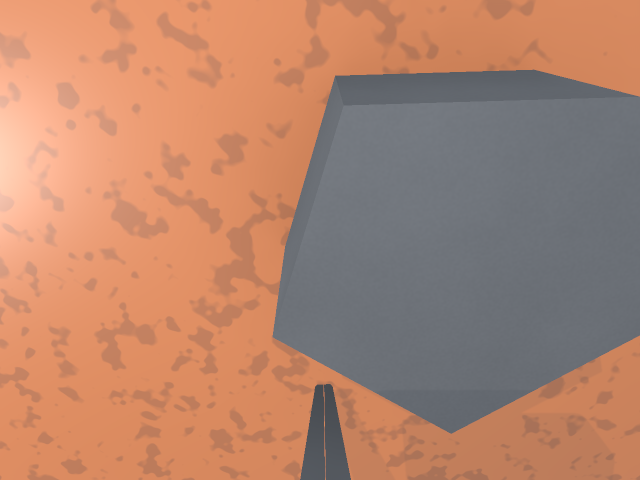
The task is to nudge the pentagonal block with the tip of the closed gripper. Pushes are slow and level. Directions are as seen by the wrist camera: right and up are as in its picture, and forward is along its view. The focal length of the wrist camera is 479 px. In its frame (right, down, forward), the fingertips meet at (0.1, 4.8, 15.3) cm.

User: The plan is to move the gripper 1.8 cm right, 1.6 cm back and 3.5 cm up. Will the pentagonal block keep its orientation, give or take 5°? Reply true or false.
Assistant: true

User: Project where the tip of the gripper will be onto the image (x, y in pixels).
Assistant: (386, 284)

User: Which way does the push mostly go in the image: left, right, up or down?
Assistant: up

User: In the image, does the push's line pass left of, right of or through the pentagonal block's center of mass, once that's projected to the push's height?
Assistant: Through it
